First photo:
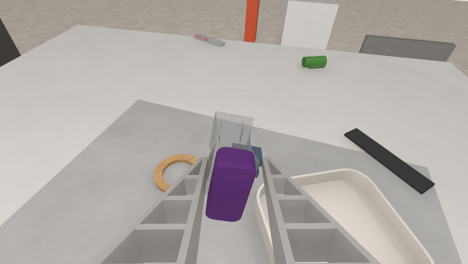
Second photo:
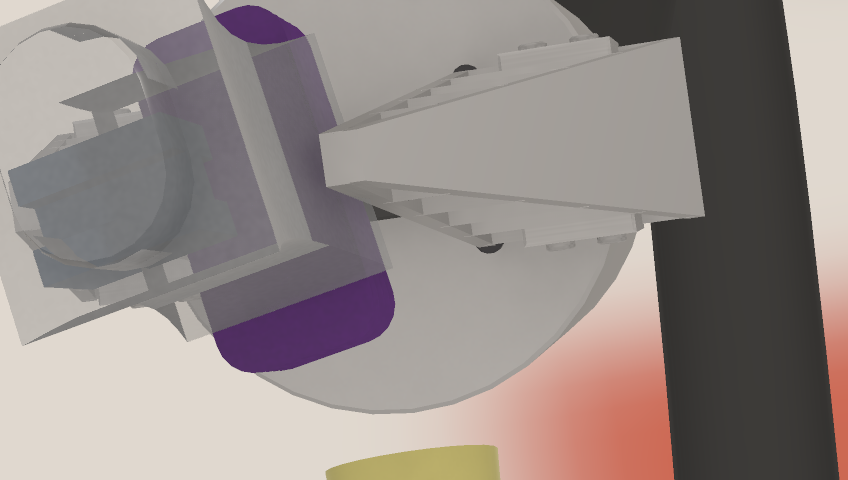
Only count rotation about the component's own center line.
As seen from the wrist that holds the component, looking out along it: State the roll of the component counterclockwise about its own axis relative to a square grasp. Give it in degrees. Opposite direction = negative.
-12
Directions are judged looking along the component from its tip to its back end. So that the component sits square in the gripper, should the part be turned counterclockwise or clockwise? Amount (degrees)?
Clockwise, 12°
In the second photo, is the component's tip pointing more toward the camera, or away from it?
Toward
